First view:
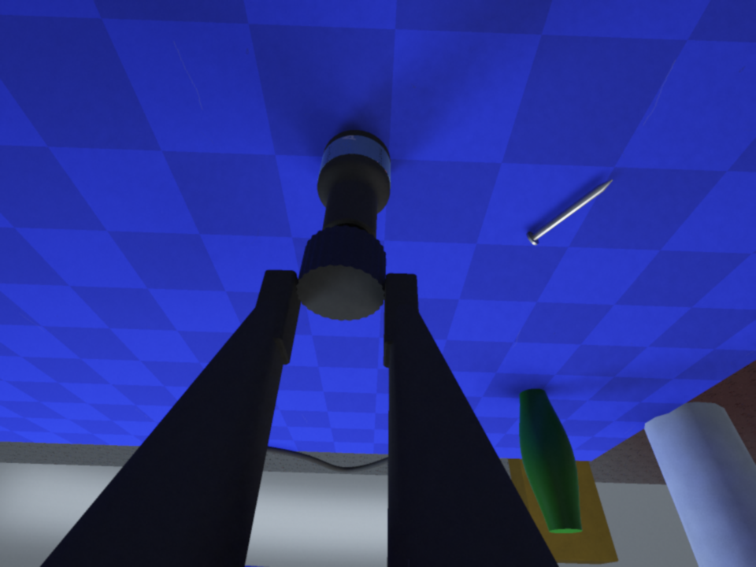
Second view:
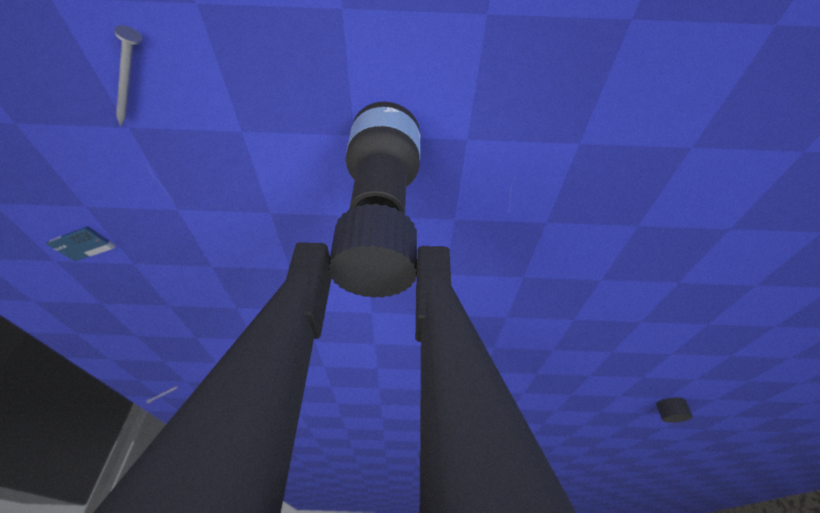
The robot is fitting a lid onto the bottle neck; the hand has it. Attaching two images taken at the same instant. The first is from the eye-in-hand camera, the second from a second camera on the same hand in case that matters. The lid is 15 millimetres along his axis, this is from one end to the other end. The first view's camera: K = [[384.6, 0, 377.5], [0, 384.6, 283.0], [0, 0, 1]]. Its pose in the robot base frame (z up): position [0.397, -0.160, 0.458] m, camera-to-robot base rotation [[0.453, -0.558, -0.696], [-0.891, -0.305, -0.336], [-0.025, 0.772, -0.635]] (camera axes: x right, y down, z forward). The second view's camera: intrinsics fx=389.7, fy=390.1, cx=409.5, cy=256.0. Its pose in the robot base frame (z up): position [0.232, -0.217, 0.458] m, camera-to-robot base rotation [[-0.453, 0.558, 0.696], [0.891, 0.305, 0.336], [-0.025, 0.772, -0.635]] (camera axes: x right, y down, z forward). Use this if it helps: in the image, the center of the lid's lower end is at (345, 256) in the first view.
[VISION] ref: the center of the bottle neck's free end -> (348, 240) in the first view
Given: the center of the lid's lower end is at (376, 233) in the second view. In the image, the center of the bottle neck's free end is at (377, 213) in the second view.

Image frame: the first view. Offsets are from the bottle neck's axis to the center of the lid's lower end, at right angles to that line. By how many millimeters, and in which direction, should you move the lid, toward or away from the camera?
1 mm away from the camera
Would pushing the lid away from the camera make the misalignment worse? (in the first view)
No
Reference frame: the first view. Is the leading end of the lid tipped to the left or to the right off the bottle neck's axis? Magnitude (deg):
Right, 1 deg
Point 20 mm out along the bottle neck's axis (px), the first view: (343, 288)
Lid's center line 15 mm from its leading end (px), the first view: (340, 294)
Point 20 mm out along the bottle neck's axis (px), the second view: (371, 262)
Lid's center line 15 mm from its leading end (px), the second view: (372, 273)
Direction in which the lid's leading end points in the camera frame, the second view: [0.01, -0.78, 0.62]
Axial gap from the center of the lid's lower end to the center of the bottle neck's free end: 8 mm
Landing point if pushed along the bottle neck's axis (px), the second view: (378, 214)
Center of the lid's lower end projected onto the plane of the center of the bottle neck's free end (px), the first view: (347, 238)
